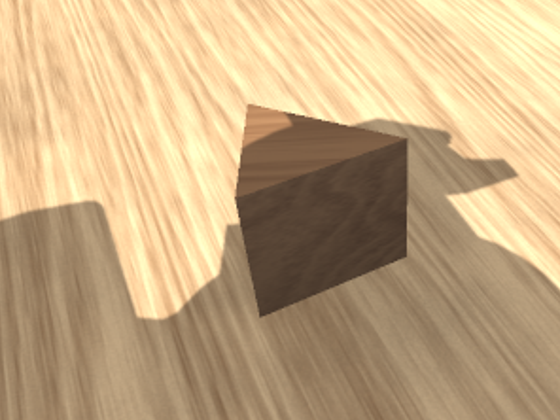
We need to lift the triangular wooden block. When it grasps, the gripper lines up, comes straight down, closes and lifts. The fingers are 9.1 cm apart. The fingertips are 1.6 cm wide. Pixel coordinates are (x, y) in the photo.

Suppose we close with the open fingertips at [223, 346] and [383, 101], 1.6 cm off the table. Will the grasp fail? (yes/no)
no
